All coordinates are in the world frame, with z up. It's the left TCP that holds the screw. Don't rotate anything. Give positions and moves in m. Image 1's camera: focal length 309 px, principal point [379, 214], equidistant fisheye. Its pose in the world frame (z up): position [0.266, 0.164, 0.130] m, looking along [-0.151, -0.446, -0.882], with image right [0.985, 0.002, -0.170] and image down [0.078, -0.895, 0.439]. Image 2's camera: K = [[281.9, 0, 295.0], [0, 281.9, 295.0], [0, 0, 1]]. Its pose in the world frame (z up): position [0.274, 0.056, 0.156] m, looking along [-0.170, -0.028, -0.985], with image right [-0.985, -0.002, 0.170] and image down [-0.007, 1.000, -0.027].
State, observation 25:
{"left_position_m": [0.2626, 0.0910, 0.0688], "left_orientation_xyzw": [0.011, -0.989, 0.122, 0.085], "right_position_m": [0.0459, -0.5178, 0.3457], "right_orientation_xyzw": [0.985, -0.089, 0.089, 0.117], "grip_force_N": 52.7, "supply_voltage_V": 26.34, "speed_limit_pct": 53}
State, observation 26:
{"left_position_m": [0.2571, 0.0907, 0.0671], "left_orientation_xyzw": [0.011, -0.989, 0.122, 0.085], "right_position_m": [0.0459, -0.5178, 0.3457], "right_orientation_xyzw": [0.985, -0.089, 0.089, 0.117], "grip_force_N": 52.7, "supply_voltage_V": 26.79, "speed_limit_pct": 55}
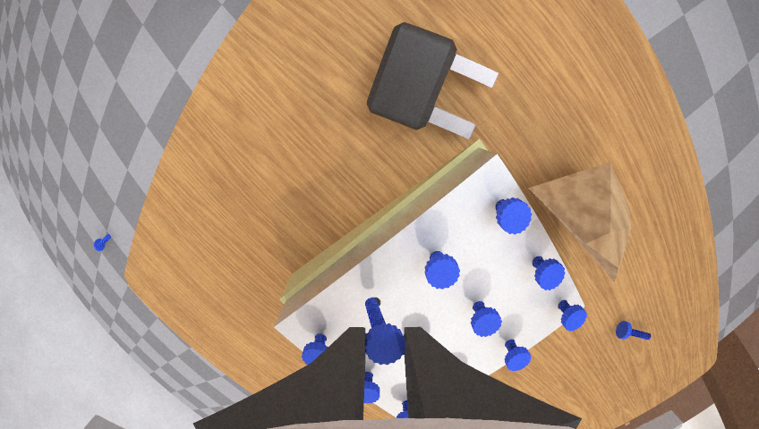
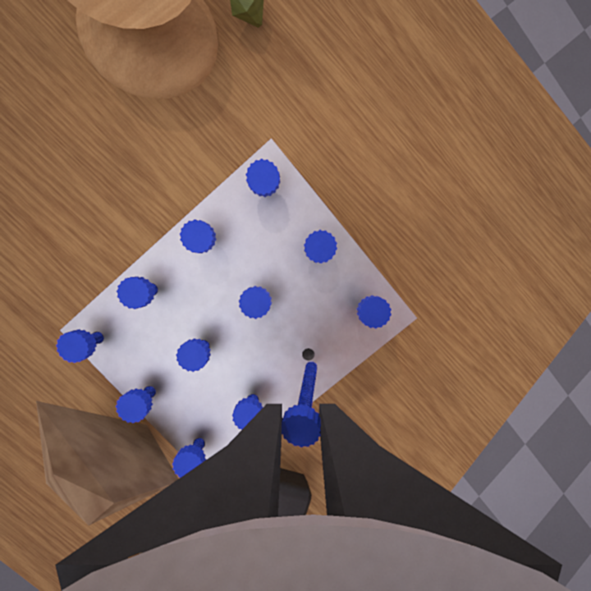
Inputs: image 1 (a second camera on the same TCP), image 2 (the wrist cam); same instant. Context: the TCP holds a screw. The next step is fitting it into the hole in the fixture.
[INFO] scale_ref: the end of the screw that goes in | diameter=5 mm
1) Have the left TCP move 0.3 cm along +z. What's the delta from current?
[0.0000, 0.0000, 0.0030]

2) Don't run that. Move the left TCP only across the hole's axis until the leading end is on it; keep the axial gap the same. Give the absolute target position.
[0.2583, 0.0875, 0.0674]
